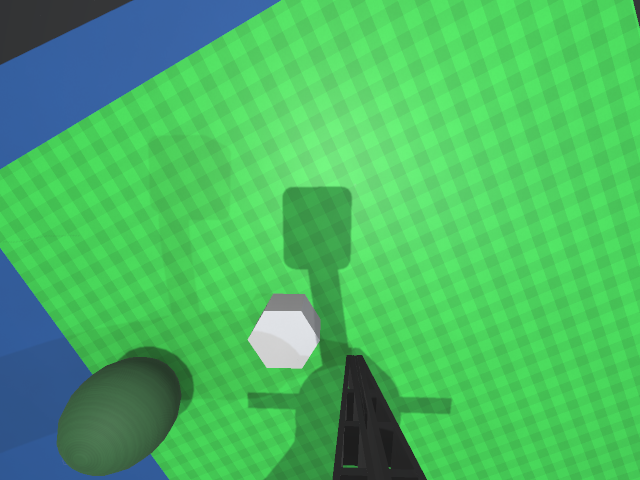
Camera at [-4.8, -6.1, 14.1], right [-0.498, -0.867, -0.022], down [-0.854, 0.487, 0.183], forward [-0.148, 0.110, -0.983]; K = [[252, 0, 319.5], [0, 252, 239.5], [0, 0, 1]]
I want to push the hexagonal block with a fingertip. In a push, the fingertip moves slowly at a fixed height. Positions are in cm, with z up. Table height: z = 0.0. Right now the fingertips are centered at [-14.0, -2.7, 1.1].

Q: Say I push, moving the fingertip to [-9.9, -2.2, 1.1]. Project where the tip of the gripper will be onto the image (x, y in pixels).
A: [309, 309]

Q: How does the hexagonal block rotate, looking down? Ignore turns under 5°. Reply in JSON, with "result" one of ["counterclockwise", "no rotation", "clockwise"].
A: {"result": "counterclockwise"}

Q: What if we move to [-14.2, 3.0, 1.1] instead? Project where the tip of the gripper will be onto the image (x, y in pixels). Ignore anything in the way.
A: [272, 406]

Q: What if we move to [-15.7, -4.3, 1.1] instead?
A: [391, 374]

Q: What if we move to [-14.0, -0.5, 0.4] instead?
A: [321, 371]
